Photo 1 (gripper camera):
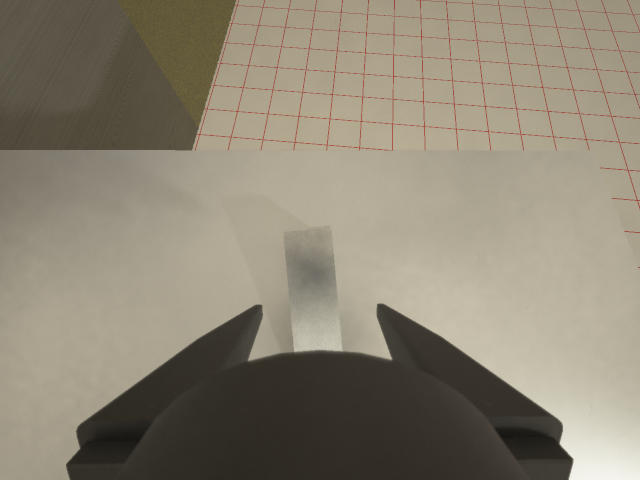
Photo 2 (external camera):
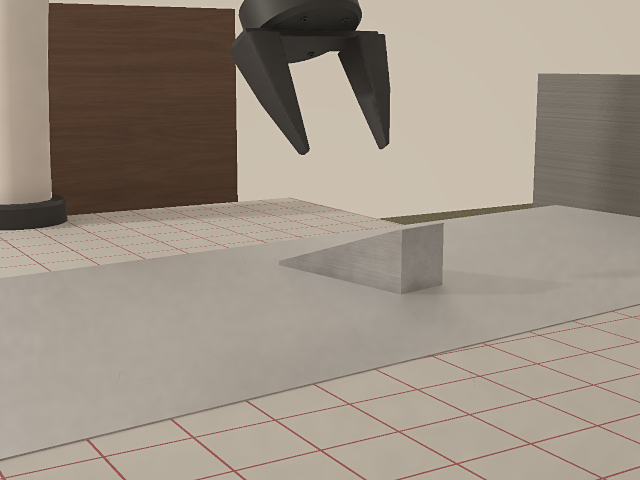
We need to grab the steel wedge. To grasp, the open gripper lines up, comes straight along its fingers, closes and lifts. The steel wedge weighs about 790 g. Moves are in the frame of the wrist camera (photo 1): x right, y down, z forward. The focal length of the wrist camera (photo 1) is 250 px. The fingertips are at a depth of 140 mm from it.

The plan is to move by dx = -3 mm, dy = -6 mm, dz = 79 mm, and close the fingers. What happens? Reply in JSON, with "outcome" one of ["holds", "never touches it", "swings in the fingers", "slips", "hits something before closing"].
{"outcome": "holds"}

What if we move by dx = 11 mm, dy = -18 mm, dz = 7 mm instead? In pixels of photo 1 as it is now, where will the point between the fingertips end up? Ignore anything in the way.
[337, 275]

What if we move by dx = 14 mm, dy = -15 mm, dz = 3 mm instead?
[344, 282]

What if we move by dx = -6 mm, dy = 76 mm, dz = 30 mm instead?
[311, 409]

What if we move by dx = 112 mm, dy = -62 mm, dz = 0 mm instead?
[518, 199]
